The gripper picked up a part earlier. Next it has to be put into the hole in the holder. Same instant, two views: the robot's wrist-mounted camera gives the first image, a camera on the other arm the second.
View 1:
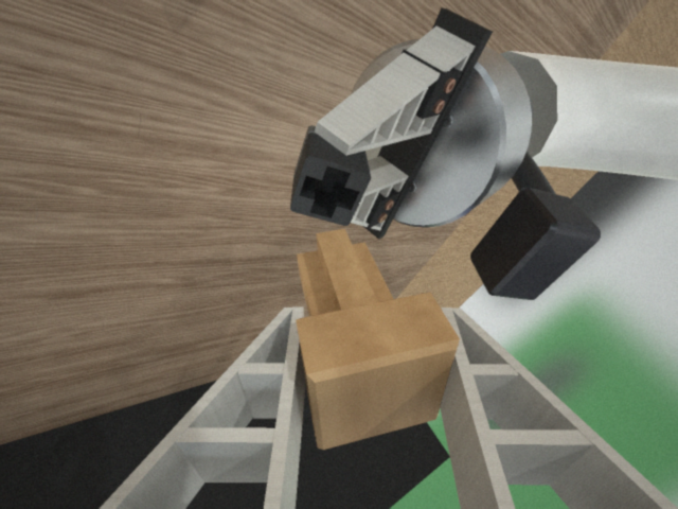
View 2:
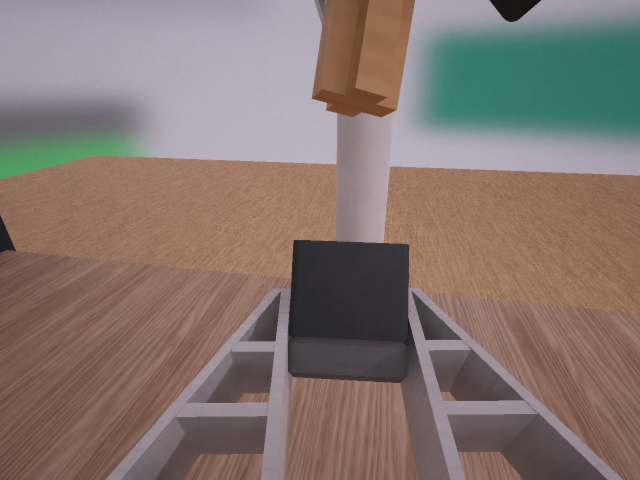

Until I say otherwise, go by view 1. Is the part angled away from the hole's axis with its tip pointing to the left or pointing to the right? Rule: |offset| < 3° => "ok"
left

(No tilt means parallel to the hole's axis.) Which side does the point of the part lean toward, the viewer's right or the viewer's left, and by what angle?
The viewer's left, 11°

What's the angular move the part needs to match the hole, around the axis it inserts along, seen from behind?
21 degrees clockwise

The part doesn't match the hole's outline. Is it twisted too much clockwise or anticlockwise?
anticlockwise

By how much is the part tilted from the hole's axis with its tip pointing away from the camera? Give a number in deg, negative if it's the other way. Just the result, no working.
3
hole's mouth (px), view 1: x=329, y=193
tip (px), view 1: x=332, y=259
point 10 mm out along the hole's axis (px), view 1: x=330, y=211
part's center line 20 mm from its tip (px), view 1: x=353, y=317
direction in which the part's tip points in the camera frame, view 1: [-0.24, -0.61, 0.76]
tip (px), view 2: x=353, y=104
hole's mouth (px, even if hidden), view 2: x=348, y=246
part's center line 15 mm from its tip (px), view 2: x=365, y=33
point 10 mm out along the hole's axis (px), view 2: x=350, y=199
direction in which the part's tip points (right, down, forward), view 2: [-0.15, 0.99, 0.07]
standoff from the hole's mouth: 31.1 mm
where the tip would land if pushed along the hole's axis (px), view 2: x=349, y=246
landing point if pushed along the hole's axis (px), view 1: x=329, y=193

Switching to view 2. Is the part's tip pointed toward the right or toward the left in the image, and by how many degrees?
Toward the left, 7°

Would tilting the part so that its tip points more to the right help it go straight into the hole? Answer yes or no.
yes
